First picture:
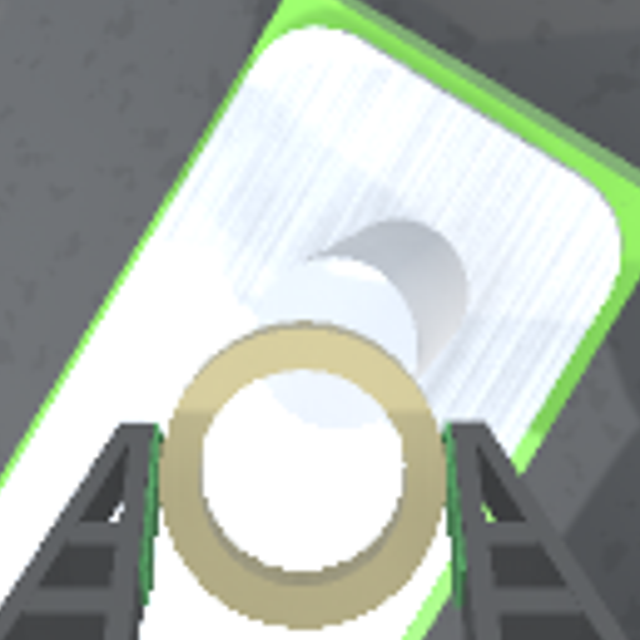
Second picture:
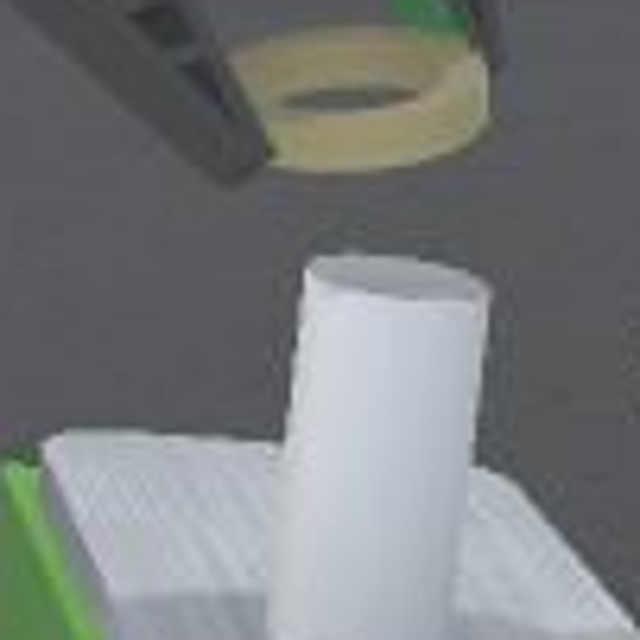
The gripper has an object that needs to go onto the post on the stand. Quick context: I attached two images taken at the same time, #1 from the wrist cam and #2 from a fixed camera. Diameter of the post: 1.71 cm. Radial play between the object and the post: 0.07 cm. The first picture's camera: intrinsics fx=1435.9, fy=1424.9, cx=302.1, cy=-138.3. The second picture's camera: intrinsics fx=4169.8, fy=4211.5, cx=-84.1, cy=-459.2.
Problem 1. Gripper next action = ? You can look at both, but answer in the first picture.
Tilt the object's back end 14.8 degrees to the left, pivoting on its leading end. Shift the object 8 mm toward the top of the picture. Then push it straight on.

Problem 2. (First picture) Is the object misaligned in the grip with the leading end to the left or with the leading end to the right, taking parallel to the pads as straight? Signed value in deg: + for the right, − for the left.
0.0
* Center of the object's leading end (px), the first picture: (302, 463)
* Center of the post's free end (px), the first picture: (334, 343)
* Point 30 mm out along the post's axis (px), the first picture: (246, 415)
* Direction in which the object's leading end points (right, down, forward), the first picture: [0.00, 0.15, 0.99]
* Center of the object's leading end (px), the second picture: (351, 120)
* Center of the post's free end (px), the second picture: (398, 277)
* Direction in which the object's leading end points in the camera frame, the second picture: [0.09, 0.97, 0.23]
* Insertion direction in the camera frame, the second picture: [-0.11, 0.99, 0.06]
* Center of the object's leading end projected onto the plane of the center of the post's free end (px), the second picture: (336, 255)
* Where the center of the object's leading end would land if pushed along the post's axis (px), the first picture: (335, 428)

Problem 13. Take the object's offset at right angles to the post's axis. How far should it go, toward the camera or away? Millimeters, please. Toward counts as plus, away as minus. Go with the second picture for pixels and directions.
+6 mm

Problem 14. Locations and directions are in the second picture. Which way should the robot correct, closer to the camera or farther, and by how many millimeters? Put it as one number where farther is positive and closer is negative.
-6 mm
